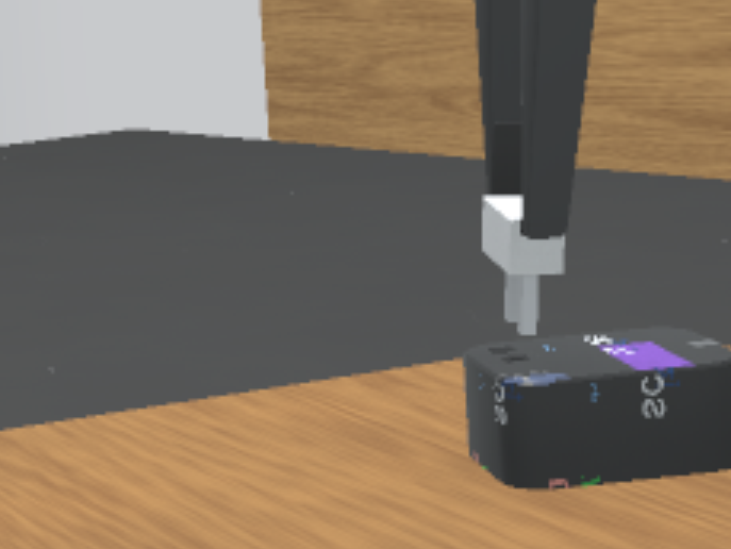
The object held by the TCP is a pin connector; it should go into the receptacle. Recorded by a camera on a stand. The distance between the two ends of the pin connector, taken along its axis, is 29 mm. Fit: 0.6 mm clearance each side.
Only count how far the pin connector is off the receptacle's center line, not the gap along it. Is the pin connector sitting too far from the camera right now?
No
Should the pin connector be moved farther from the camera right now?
Yes
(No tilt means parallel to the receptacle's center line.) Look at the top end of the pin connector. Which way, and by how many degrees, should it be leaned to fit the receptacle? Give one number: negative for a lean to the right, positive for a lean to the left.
+5°
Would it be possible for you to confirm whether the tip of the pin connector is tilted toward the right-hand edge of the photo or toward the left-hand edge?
It is tilted toward the left-hand edge.
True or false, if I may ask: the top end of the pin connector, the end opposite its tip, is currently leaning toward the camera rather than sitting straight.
True
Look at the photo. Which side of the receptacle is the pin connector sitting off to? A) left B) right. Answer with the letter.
B
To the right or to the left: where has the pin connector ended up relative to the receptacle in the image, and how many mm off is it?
To the right, 3.2 mm
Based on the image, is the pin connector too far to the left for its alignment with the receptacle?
No
